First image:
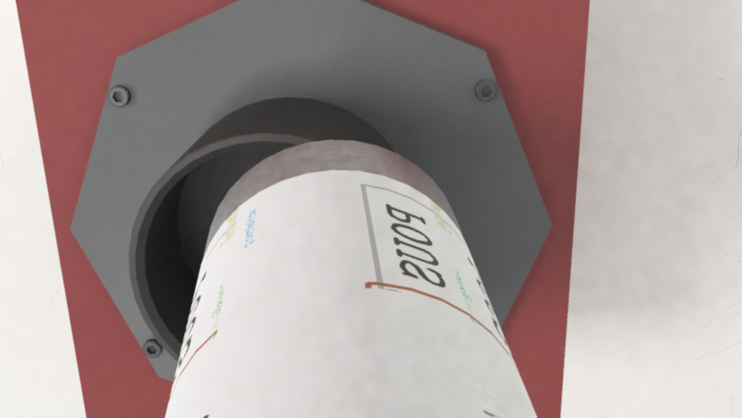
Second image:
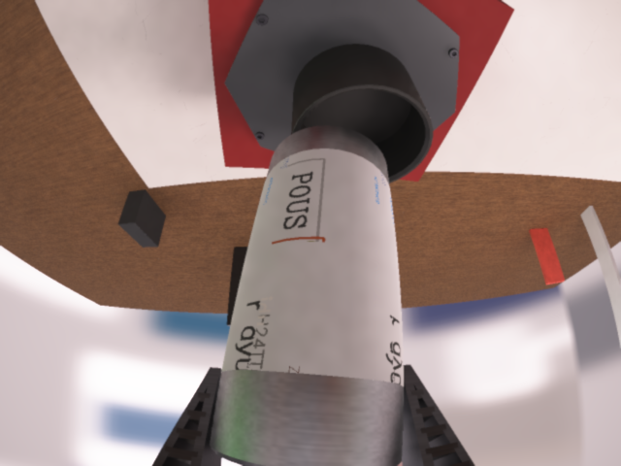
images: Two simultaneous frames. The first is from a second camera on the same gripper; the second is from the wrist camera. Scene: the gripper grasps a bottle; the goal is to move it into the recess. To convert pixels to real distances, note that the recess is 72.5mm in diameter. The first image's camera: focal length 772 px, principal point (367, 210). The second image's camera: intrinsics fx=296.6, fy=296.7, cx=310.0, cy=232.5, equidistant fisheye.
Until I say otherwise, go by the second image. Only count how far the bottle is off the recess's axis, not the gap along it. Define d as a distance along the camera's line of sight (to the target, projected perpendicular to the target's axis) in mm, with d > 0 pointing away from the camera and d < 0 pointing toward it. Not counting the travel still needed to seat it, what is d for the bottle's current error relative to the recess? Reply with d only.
5.3
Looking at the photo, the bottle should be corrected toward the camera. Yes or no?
Yes
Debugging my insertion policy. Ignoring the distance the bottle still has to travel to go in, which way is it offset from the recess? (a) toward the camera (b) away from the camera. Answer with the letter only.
b
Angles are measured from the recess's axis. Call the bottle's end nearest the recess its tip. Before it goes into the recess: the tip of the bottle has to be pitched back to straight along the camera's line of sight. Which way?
Toward the lens
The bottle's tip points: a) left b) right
b
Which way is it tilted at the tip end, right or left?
right
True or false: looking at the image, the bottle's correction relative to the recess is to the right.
True
